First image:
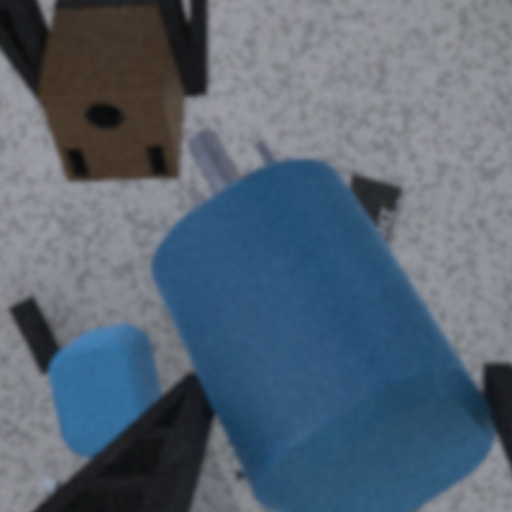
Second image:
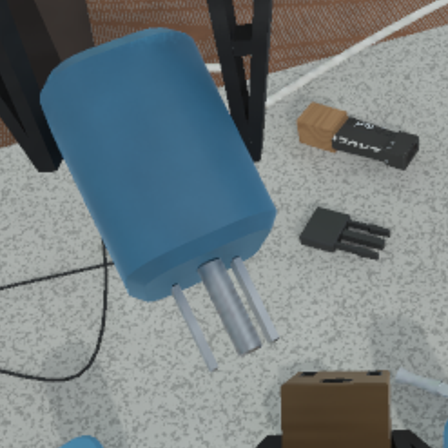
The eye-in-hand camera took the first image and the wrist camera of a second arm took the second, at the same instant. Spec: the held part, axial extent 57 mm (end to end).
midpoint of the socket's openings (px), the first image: (111, 141)
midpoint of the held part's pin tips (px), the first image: (217, 157)
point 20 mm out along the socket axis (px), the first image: (99, 247)
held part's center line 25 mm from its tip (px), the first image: (286, 280)
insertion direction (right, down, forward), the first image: [-0.02, -0.80, 0.60]
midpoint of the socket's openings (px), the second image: (338, 376)
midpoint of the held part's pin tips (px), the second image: (247, 354)
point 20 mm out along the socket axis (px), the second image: (335, 267)
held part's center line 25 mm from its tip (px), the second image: (189, 233)
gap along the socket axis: 4 mm
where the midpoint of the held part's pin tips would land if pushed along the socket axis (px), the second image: (248, 378)
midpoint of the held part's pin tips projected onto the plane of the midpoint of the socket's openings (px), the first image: (218, 135)

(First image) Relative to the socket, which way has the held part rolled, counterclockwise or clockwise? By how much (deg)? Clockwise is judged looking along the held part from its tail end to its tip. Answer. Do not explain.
20° counterclockwise

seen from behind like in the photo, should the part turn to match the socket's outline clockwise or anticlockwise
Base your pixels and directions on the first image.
clockwise

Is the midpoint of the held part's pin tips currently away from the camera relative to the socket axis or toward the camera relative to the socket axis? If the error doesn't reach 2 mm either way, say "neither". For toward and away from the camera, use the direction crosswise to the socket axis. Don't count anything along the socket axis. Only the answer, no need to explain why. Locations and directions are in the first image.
toward

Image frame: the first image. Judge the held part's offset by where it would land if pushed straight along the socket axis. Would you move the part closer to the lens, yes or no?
No

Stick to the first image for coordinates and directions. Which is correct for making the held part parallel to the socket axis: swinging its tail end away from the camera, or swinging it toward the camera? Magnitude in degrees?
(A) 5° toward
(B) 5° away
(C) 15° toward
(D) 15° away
B

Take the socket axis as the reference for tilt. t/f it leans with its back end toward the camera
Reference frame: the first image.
true

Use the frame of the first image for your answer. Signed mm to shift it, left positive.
16 mm

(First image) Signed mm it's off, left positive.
-16 mm
